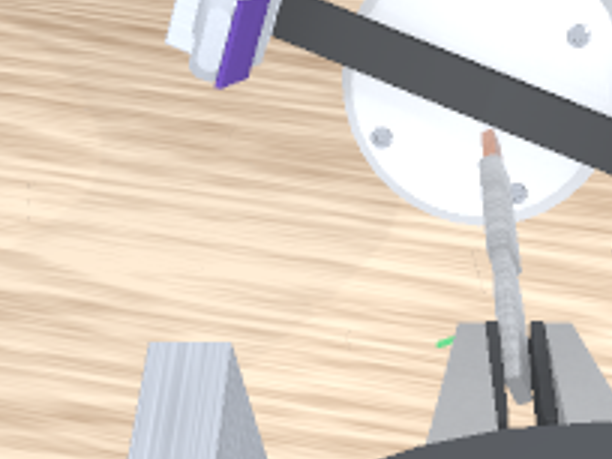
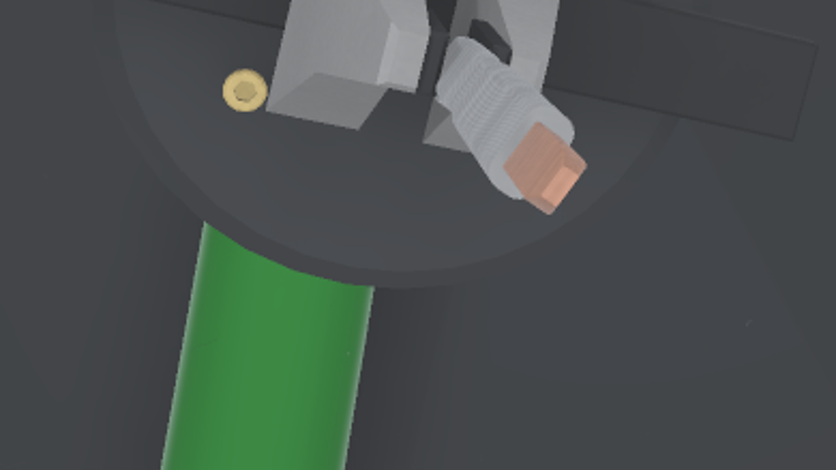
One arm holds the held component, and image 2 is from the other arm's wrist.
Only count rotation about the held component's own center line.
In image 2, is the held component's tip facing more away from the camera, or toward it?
toward
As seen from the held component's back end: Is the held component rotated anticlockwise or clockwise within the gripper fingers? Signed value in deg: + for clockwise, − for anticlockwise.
-23
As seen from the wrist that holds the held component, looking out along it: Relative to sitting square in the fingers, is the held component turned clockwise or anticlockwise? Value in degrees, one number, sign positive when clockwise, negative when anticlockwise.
-23
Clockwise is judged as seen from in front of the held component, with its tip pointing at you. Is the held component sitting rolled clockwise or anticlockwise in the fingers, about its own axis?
clockwise
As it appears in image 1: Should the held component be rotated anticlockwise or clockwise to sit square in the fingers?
clockwise
